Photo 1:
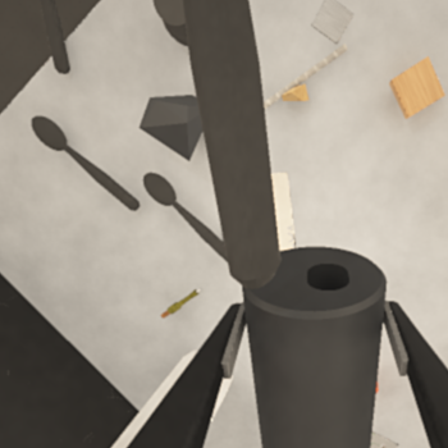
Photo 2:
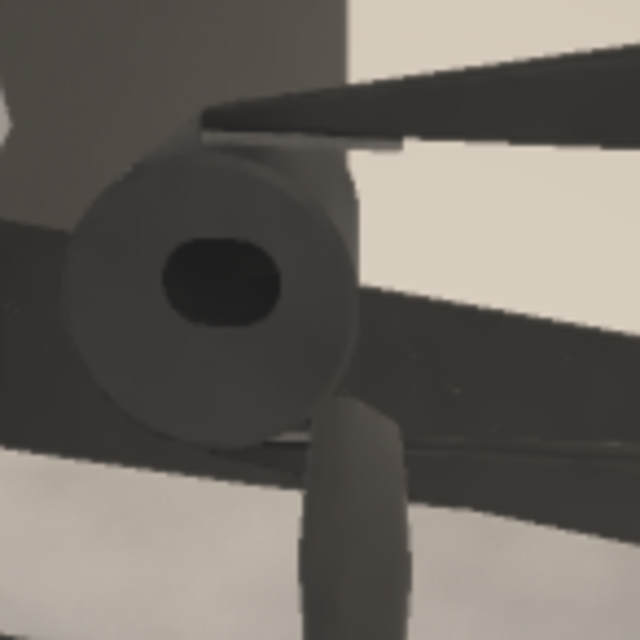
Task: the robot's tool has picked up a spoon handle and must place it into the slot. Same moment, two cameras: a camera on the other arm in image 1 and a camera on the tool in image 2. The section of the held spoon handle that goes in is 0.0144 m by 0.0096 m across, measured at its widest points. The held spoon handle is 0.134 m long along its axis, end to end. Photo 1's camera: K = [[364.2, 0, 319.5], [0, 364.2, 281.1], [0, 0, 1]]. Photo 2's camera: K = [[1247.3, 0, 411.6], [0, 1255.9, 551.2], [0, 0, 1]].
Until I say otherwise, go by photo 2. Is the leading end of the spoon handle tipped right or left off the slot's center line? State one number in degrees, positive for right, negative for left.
-0.4
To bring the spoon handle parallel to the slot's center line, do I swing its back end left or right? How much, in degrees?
0.4° left
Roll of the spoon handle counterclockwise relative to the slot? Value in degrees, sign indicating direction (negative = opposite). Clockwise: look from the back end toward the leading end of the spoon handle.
-29.9
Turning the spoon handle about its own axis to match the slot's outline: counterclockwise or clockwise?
counterclockwise
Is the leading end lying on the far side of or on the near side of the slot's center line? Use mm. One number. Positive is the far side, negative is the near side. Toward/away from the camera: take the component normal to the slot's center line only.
+14
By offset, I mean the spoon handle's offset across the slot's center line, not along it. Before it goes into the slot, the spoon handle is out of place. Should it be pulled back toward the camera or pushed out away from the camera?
Pulled back
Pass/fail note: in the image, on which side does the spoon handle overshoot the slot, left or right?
Right
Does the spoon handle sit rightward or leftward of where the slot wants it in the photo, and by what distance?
Rightward, 24 mm
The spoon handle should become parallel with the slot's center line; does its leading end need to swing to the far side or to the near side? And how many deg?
2.3° to the far side
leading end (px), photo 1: [258, 280]
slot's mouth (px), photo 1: [327, 276]
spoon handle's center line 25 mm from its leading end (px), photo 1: [243, 180]
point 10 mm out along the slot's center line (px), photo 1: [328, 247]
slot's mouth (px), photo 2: [221, 283]
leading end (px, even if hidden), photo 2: [356, 425]
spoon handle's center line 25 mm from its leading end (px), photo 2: [355, 492]
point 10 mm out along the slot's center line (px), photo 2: [215, 298]
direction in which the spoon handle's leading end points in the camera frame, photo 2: [-0.04, -0.45, 0.89]
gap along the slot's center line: 10 mm
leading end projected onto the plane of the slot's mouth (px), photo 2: [356, 403]
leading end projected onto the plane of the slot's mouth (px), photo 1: [261, 315]
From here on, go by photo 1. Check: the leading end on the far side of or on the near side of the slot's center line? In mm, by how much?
20 mm to the near side
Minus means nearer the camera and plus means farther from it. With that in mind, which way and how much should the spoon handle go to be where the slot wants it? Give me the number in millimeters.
+20 mm
